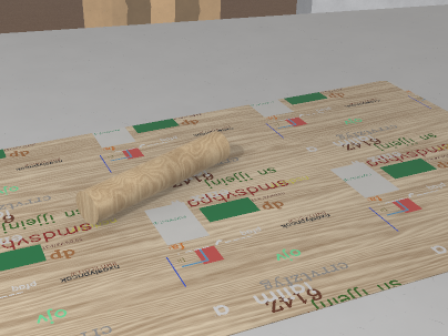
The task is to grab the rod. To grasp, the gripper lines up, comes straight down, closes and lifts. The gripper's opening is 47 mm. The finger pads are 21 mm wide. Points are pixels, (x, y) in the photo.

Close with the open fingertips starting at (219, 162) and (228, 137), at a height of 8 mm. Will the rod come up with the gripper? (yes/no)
no
